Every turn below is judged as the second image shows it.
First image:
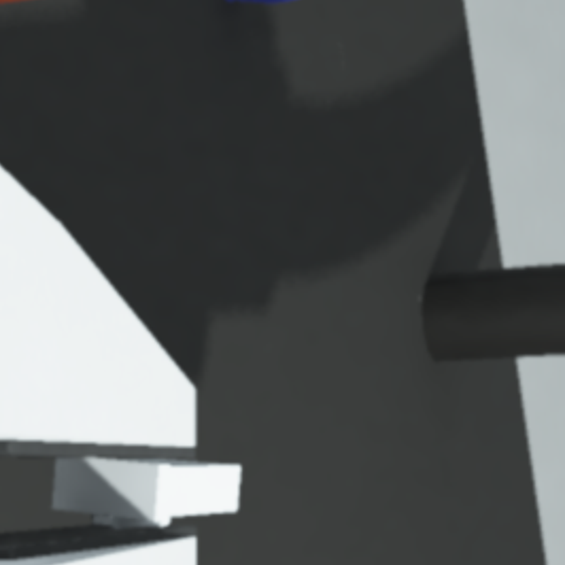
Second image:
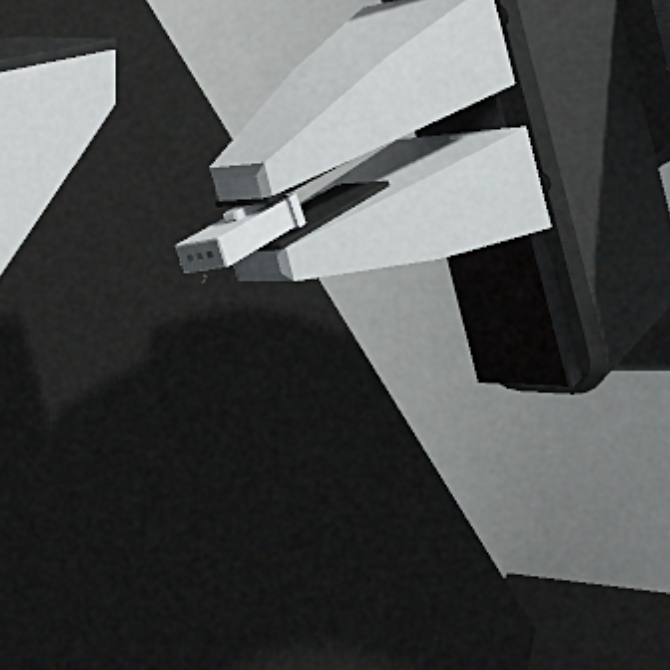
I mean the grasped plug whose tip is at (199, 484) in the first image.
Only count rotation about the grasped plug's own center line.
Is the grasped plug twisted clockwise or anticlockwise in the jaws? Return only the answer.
anticlockwise
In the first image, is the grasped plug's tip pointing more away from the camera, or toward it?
away
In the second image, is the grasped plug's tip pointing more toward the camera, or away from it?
toward
